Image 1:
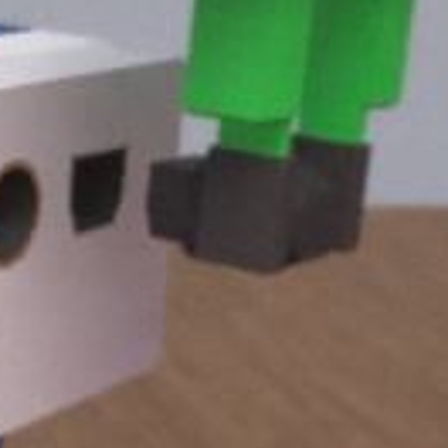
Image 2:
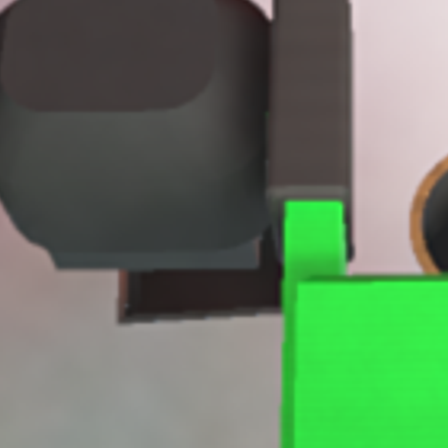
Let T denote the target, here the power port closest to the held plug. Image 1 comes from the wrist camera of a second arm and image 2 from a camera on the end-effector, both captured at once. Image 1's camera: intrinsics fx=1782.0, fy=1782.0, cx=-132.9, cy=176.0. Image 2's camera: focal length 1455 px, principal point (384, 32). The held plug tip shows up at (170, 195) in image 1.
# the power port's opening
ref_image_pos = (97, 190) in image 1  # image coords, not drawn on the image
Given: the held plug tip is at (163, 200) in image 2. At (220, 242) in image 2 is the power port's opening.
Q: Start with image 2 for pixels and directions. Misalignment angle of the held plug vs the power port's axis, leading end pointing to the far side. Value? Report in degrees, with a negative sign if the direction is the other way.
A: 0
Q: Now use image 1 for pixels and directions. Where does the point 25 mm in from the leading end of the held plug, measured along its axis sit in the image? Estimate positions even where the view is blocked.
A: (301, 221)
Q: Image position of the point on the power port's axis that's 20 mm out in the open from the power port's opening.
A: (197, 211)
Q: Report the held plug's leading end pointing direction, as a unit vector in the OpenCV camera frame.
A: [-0.78, -0.17, 0.60]
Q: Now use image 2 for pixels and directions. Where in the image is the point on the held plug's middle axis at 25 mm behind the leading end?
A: (117, 63)
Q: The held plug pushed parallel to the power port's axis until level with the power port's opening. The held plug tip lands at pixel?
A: (181, 254)
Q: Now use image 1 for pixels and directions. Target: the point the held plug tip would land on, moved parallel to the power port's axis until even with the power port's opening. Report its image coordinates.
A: (109, 182)
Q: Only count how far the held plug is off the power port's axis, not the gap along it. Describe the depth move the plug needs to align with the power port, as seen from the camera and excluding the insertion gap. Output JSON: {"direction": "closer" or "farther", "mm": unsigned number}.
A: {"direction": "closer", "mm": 3.5}
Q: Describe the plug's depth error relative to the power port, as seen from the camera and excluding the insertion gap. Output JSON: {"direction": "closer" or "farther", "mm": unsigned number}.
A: {"direction": "farther", "mm": 3.5}
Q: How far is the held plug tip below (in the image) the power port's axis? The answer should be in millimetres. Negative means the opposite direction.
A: -1.9
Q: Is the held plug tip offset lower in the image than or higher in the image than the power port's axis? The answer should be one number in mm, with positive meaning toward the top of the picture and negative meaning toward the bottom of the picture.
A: 1.9
